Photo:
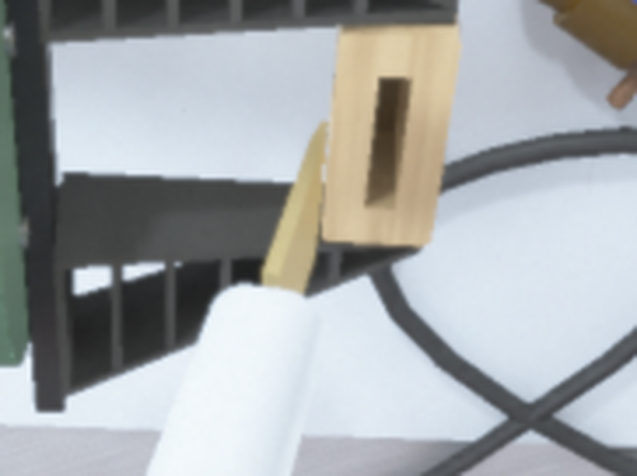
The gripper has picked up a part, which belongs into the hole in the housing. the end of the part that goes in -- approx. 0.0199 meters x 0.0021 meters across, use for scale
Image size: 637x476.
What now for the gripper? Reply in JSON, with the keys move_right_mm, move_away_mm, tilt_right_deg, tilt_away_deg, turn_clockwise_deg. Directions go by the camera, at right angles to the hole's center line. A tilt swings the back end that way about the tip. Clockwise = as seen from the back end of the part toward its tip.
{"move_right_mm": 10.3, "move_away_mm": 1.2, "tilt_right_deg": 7, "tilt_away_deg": 1, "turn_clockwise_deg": 0}

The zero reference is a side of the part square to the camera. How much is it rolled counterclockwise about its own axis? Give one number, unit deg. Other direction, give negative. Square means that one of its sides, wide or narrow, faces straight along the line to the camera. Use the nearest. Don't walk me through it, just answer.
12
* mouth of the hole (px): (387, 145)
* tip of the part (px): (320, 175)
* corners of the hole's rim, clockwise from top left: (378, 76), (412, 78), (395, 209), (363, 207)
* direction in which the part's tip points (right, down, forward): [0.25, -0.66, 0.71]
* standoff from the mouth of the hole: 11.8 mm
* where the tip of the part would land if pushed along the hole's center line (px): (322, 139)
